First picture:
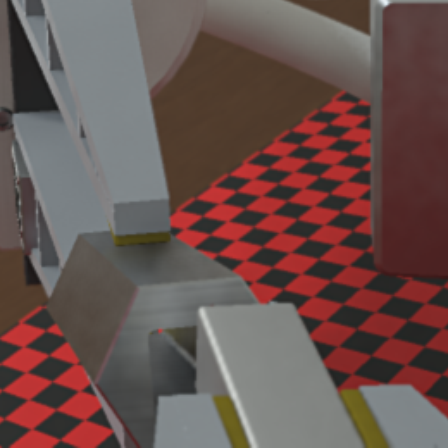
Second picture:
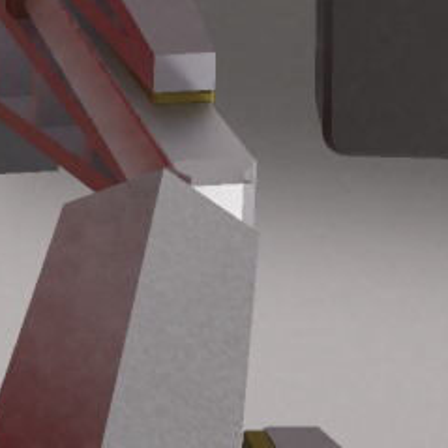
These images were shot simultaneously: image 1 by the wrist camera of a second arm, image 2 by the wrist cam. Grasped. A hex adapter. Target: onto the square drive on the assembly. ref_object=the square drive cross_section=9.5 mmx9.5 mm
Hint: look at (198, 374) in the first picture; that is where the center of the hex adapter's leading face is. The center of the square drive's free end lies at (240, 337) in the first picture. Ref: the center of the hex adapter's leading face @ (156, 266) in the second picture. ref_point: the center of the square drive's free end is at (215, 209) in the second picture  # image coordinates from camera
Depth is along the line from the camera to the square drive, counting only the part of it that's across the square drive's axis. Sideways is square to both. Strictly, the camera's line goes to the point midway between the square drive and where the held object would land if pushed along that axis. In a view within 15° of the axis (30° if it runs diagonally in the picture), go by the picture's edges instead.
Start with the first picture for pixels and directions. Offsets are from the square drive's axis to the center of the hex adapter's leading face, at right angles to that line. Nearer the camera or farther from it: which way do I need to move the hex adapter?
Nearer the camera.

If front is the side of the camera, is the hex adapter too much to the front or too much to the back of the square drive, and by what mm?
Too much to the back, 6 mm.

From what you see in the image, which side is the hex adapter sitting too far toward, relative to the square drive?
The left

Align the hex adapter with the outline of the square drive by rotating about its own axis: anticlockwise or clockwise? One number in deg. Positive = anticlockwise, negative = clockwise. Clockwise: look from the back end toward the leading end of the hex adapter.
+2

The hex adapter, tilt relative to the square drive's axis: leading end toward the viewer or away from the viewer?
Toward

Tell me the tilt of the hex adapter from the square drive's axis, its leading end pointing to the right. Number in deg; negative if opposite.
+8
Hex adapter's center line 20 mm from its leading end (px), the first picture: (163, 338)
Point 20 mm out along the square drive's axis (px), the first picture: (200, 240)
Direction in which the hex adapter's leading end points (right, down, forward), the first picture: [0.04, -0.08, -1.00]
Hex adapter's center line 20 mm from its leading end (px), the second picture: (133, 374)
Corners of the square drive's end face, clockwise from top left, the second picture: (180, 177), (254, 173), (251, 241), (177, 245)
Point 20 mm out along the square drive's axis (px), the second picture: (283, 307)
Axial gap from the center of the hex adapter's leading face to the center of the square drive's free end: 0.6 cm
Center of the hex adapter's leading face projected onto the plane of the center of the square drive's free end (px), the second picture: (140, 238)
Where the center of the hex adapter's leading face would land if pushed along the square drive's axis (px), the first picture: (210, 407)

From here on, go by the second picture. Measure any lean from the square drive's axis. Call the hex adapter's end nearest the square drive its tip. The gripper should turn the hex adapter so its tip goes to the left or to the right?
So the tip goes to the left.
